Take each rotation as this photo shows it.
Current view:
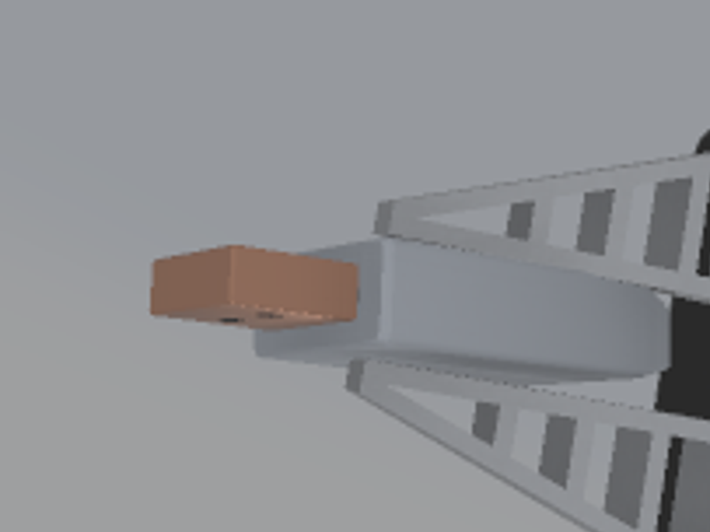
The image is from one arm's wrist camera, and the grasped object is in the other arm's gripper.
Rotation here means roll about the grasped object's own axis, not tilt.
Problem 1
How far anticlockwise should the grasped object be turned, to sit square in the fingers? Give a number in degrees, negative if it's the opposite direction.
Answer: -10
